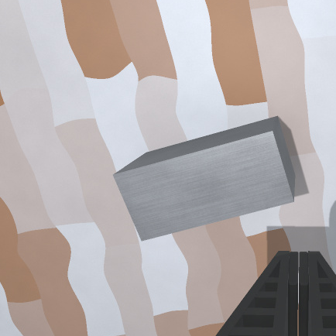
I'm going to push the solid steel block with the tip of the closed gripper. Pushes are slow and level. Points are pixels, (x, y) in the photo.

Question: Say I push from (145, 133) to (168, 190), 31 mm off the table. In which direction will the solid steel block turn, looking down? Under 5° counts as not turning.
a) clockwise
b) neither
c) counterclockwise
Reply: c

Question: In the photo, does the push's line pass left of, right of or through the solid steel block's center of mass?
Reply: Left of it

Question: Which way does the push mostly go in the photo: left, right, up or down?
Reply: down
